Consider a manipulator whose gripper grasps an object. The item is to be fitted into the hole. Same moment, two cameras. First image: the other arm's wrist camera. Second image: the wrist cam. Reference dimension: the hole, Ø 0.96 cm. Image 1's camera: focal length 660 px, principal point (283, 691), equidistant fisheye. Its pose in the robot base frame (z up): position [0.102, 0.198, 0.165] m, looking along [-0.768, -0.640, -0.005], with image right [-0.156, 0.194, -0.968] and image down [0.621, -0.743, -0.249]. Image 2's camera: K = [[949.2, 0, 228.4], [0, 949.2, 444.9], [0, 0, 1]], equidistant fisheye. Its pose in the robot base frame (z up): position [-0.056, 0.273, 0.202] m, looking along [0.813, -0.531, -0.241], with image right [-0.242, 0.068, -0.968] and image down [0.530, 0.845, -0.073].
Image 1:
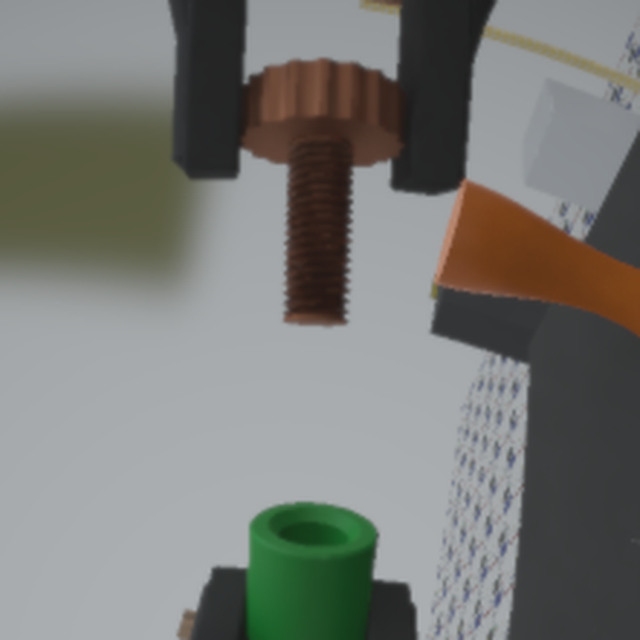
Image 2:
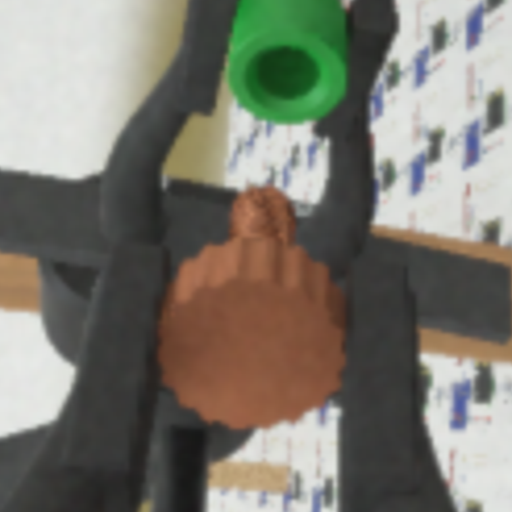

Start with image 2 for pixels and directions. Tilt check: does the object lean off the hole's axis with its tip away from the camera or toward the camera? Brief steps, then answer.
Tip at (263, 210)
30 mm back along its center line: (251, 352)
If it were straight, that would be at (248, 400)
The difference has a component of 41.7 px toward the camera
At about 6.03 px/mm, that's 41.7 / 6.03 = 6.9 mm
Its tail end leans asin(6.9 / 30) = 13° that way, so its tip points away from the camera
So: Away
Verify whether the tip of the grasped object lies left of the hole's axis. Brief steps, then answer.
Tip at (263, 210), hole at (287, 79)
Gap along the axis ≈ 27.8 mm
Pushed straight in, it lands at (273, 87)
Its miss has a component of 12.9 px left
Scale that way ≈ 6.85 px/mm
Offset = 12.9 / 6.85 = 1.9 mm
So: Yes
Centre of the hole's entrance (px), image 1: (314, 526)
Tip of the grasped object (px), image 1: (315, 323)
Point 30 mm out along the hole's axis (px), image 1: (330, 305)
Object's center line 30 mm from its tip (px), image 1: (322, 98)
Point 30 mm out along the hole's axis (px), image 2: (278, 213)
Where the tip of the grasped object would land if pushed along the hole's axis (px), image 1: (301, 531)
